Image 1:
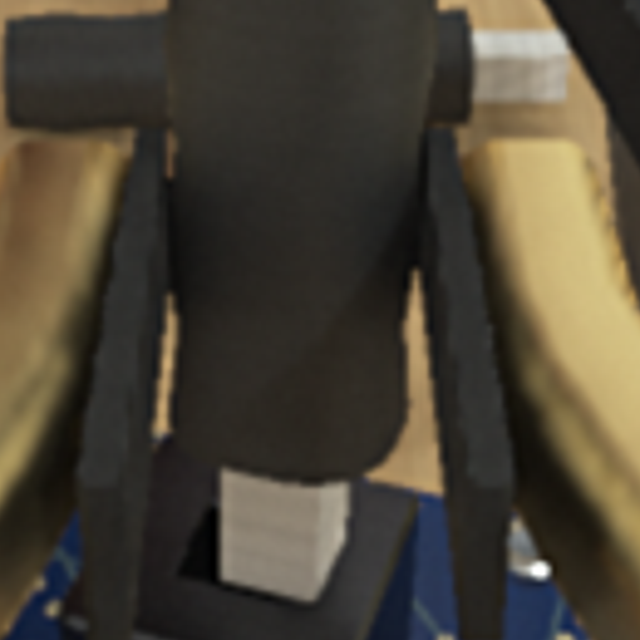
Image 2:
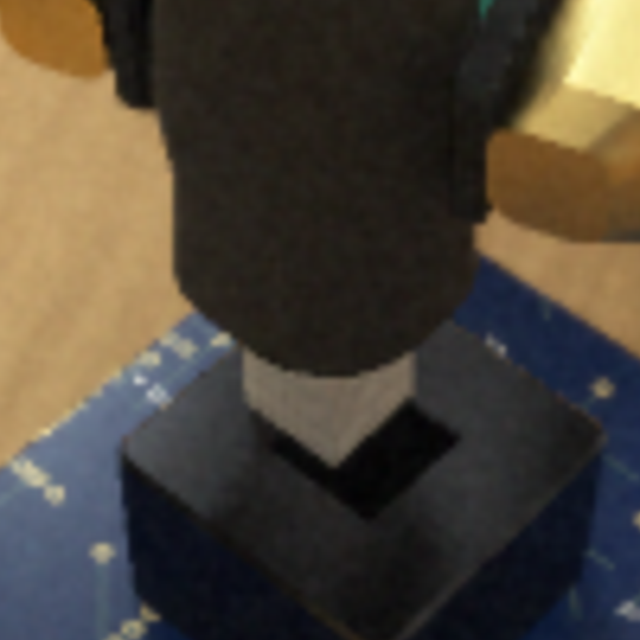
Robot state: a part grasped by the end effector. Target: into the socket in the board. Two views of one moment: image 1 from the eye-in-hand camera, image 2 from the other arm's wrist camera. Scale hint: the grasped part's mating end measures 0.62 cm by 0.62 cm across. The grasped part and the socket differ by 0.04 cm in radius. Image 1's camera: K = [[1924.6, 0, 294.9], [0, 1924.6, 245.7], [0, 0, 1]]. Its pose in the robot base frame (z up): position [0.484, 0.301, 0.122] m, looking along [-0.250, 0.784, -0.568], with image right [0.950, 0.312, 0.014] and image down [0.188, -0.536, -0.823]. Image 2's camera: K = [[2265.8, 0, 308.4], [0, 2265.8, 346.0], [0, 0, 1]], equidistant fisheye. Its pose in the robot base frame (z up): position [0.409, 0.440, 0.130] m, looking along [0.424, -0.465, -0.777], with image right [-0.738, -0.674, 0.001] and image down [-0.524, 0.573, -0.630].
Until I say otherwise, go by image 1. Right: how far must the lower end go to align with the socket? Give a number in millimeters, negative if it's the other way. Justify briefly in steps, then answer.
Lower end at (283, 560), socket at (244, 549)
Gap along the axis ≈ 0.3 mm
Pushed straight in, it lands at (283, 564)
Its miss has a component of 39.2 px right
Scale that way ≈ 15.64 px/mm
Offset = 39.2 / 15.64 = 2.5 mm
=> -2.5

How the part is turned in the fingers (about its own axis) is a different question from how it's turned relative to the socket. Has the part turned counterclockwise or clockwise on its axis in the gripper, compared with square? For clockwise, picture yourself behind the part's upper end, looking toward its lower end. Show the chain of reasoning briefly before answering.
Across its lower end, its midline runs from (237, 549) to (330, 572)
Square in the fingers, that would run from (235, 559) to (332, 561)
So it's rolled about 18° clockwise
=> Clockwise

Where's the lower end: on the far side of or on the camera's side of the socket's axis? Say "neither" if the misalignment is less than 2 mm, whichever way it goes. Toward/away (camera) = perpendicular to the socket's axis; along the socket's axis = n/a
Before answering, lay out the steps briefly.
Image 1: lower end at (283, 560), socket at (244, 549)
Image 2: lower end at (329, 401), socket at (363, 440)
Let g be the gap along the axis, d the offset away from image 1's camera, and s the offset to the right in image 1
s ≈ 2.5 mm
In image 1 it looks -0.7 mm out along the axis: 0.72 g + 0.69 d - 0.01 s = -0.7
In image 2 it looks 2.0 mm out along the axis: 0.6 g - 0.75 d + 0.29 s = 2.0
Solving: g = 0.4 mm, d = -1.4 mm
=> neither

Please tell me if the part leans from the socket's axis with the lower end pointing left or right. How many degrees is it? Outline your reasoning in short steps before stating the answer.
Lower end at (283, 560)
30 mm back along its center line: (297, 150)
If it were straight, that would be at (289, 160)
The difference has a component of 8.7 px right
At about 18.19 px/mm, that's 8.7 / 18.19 = 0.5 mm
Its upper end leans asin(0.5 / 30) = 1° that way, so its lower end points left
=> Left, 1°

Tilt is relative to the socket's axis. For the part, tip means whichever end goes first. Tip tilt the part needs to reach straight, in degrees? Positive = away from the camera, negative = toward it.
+2°

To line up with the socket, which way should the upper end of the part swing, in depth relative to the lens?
Toward the lens
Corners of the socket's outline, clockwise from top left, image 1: (211, 502), (313, 526), (278, 599), (173, 573)
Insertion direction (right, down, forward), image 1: [-0.01, 0.82, 0.57]
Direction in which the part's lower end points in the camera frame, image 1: [-0.03, 0.84, 0.54]
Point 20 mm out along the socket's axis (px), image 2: (371, 174)
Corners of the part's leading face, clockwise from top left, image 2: (246, 405), (325, 335), (413, 397), (333, 470)
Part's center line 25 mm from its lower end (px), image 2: (317, 64)
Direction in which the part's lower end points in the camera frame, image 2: [0.03, 0.61, 0.79]
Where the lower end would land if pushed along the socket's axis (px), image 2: (329, 405)
